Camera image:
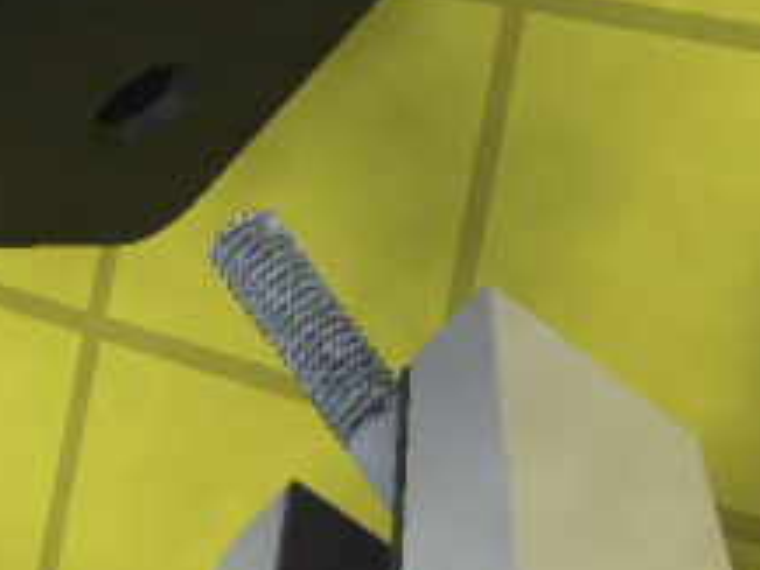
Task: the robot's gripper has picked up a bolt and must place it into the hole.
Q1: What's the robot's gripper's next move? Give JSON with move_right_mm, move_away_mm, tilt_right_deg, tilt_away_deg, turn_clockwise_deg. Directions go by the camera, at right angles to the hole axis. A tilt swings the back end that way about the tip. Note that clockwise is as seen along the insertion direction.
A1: {"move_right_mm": -0.1, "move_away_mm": -0.1, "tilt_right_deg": 0, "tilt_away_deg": 0, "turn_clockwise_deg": 0}
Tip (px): (239, 234)
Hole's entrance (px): (144, 106)
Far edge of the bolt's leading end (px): (248, 246)
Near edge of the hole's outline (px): (132, 89)
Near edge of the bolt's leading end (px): (230, 221)
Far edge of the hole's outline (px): (156, 122)
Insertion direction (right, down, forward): [-0.59, -0.70, 0.39]
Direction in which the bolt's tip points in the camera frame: [-0.60, -0.70, 0.39]
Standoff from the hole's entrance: 13 mm
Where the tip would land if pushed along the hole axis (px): (146, 106)
